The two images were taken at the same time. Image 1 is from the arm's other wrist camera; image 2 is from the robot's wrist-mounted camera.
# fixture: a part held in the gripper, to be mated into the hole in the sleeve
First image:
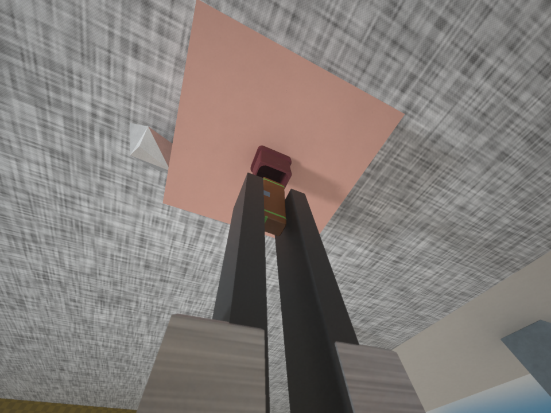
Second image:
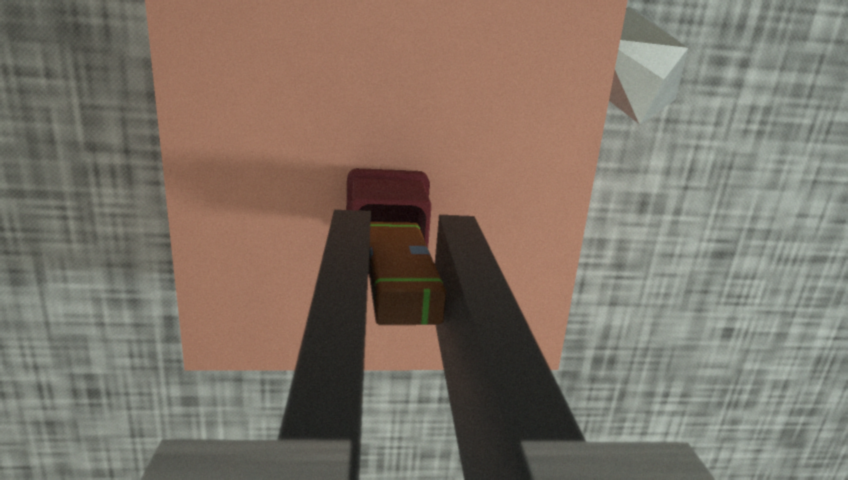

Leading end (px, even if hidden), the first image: (271,186)
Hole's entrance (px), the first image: (271,178)
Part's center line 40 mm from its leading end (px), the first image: (269,225)
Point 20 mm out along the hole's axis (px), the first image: (272,193)
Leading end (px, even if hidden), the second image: (391,236)
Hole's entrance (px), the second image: (390,227)
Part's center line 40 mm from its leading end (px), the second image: (411,307)
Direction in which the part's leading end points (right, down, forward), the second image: [-0.15, -0.36, 0.92]
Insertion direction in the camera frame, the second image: [-0.10, -0.37, 0.92]
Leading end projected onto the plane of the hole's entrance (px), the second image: (390,224)
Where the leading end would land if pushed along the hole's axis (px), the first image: (271,180)
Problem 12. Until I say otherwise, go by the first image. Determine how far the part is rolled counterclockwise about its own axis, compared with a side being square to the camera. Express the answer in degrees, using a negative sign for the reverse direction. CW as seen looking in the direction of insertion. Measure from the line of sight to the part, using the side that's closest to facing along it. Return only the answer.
-20
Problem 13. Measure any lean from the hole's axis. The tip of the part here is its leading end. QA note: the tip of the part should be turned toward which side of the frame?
Left
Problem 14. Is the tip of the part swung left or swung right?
It's swung right.
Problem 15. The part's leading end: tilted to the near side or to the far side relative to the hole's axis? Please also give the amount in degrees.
Far side, 1 degree
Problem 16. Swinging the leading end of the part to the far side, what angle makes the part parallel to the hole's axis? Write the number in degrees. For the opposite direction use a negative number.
-1
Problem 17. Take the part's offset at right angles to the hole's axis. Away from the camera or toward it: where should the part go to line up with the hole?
Toward it
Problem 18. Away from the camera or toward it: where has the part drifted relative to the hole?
Away from it
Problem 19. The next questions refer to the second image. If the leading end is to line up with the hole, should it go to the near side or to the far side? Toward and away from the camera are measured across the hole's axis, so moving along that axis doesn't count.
Far side
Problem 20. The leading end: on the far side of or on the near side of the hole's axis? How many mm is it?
Near side, 1 mm
